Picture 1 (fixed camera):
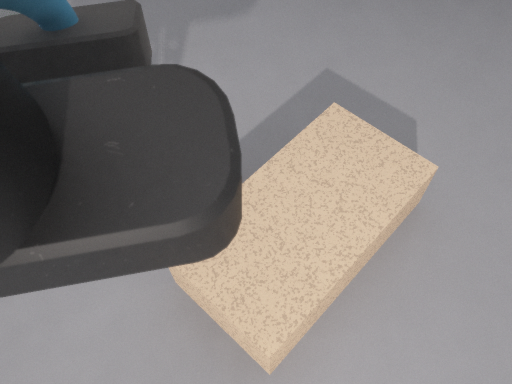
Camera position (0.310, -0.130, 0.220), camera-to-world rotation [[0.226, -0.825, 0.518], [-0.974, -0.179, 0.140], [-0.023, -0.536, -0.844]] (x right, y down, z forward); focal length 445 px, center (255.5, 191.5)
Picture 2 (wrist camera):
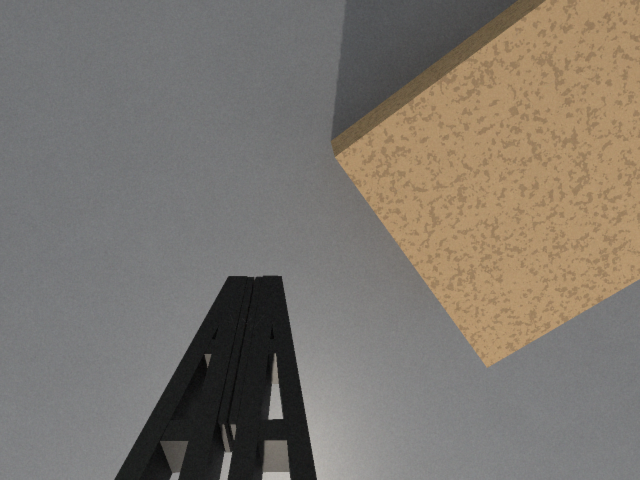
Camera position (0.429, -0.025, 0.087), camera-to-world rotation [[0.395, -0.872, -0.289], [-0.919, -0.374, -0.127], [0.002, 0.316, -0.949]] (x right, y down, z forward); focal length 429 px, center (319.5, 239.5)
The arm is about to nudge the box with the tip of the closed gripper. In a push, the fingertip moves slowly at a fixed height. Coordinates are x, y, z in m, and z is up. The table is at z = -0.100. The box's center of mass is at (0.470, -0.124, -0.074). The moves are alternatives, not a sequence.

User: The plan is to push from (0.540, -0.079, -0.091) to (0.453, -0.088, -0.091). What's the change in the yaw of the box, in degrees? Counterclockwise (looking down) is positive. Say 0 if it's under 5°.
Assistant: 17

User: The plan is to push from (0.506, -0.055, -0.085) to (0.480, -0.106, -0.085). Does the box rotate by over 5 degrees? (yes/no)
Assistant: no

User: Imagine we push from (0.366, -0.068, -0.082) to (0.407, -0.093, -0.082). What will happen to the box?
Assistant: It slides along with almost no turn.

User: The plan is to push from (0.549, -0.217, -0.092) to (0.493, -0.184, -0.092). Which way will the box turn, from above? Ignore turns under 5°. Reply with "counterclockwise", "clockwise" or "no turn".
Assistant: clockwise

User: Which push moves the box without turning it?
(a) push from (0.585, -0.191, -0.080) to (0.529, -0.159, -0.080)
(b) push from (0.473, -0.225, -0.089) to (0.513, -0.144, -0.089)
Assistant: (a)

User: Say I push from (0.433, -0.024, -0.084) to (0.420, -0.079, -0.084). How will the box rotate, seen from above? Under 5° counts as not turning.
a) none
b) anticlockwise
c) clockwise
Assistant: b

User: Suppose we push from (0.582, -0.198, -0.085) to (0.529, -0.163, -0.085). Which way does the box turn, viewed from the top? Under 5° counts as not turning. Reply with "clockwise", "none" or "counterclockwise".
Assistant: none

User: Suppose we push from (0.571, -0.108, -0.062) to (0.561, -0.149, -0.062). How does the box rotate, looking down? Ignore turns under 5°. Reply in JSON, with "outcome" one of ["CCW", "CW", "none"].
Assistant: {"outcome": "CW"}

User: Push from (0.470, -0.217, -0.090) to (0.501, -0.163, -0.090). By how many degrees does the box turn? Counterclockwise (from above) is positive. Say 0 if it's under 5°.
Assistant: 17

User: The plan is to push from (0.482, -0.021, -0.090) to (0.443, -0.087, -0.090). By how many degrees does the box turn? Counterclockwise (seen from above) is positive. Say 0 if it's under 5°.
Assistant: 23
